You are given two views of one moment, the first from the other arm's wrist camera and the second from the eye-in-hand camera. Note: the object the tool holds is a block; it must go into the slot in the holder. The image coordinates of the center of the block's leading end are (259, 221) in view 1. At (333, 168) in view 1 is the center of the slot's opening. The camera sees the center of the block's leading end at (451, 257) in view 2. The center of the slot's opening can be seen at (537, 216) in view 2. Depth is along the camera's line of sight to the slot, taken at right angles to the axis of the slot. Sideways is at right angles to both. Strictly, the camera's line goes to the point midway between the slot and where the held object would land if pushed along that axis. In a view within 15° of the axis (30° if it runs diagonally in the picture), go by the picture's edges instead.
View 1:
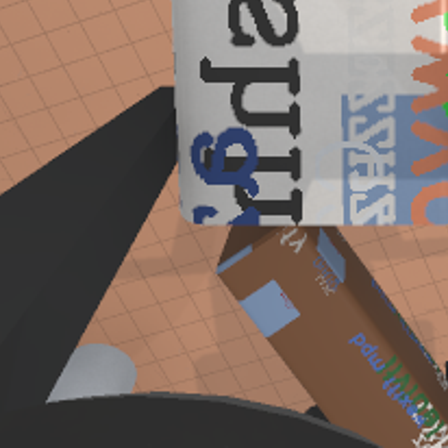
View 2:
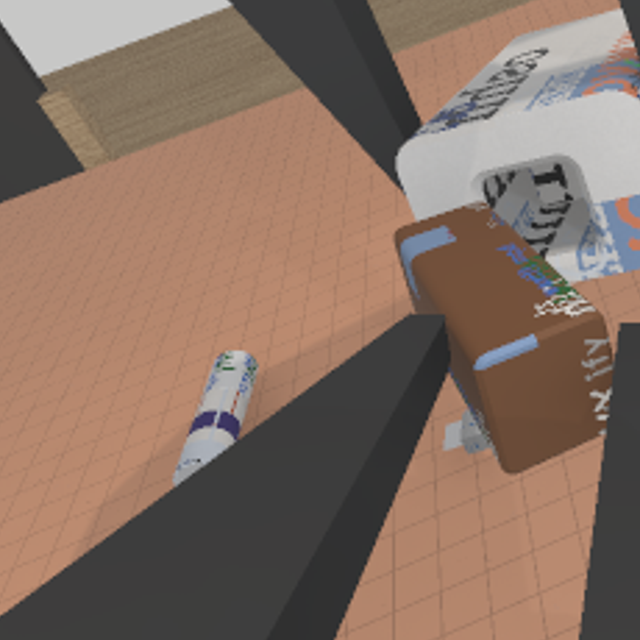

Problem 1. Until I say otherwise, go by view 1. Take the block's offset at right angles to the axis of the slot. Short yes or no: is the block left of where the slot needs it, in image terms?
Yes
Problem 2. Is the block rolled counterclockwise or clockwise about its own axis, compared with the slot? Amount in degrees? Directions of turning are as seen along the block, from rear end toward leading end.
clockwise, 6°
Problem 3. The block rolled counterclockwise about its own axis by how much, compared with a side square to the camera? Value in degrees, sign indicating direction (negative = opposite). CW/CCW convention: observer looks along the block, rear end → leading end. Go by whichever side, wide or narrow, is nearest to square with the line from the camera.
22
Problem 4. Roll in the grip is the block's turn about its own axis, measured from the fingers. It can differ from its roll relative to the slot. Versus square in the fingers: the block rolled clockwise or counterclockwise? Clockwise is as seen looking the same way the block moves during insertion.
counterclockwise
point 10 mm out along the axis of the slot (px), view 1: (333, 217)
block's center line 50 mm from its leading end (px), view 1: (401, 410)
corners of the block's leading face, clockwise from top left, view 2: (395, 231), (482, 202), (503, 281), (419, 313)
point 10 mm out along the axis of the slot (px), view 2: (524, 239)
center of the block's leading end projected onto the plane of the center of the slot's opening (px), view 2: (469, 231)
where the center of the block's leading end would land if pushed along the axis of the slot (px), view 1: (258, 168)
